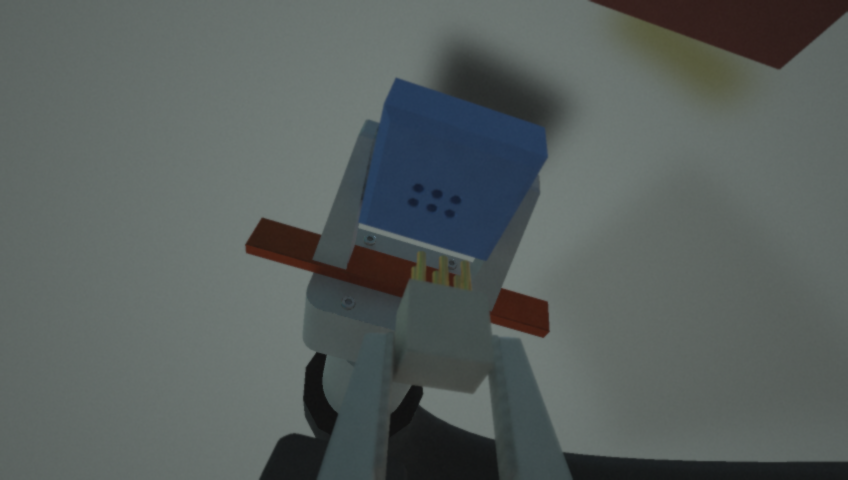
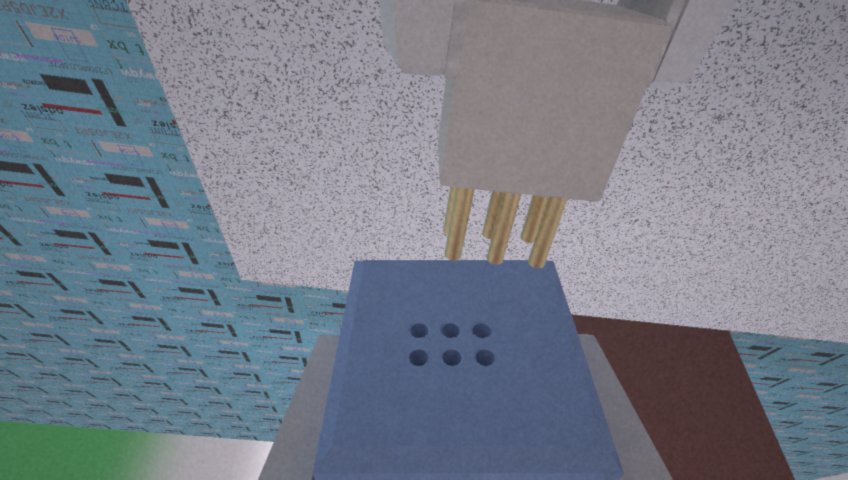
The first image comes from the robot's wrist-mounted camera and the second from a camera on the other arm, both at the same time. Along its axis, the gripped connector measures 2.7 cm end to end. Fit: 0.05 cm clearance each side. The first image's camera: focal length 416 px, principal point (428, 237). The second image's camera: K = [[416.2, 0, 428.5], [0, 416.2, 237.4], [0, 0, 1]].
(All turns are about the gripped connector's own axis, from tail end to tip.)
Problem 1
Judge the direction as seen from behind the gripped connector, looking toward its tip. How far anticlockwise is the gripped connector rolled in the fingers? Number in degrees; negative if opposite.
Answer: -14
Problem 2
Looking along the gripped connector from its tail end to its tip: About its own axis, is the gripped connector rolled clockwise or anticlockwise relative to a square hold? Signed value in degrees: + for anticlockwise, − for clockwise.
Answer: -14
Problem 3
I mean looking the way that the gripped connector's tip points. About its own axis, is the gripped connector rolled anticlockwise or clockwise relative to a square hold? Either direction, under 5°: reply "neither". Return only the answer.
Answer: clockwise
